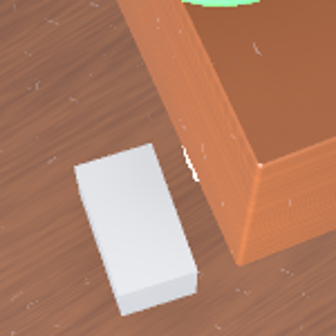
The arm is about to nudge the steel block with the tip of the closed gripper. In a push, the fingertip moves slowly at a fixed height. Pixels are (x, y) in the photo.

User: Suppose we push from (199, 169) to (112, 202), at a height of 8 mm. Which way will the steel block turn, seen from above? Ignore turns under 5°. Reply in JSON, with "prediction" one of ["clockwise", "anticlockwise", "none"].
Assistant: {"prediction": "anticlockwise"}
